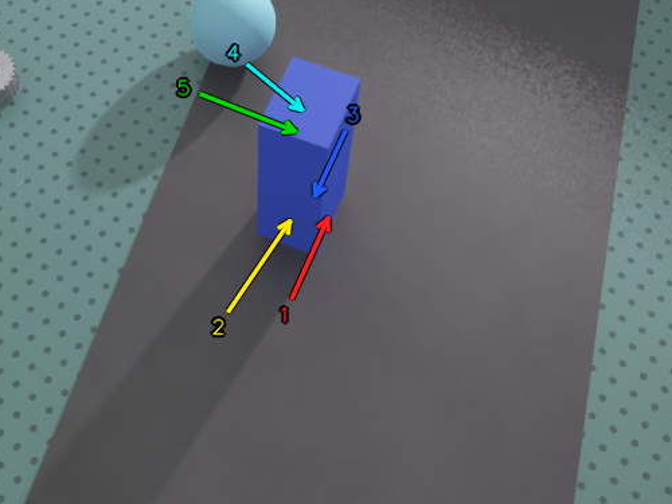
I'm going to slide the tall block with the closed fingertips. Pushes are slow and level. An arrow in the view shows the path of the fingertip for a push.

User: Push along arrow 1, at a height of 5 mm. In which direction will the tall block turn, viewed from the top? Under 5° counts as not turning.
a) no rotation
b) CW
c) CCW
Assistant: c
